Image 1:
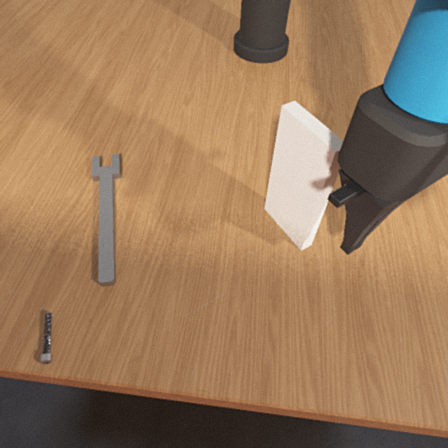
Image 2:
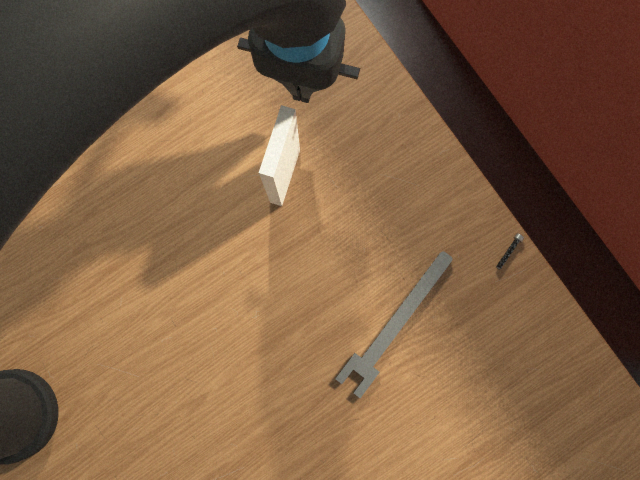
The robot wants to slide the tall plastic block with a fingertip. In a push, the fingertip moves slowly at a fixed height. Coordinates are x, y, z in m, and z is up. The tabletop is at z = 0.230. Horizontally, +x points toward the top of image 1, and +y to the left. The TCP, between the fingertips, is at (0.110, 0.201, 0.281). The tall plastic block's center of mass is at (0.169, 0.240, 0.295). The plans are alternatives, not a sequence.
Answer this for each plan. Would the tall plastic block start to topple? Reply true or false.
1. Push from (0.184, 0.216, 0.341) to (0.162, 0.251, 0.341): true
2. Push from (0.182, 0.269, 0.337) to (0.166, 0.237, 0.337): true
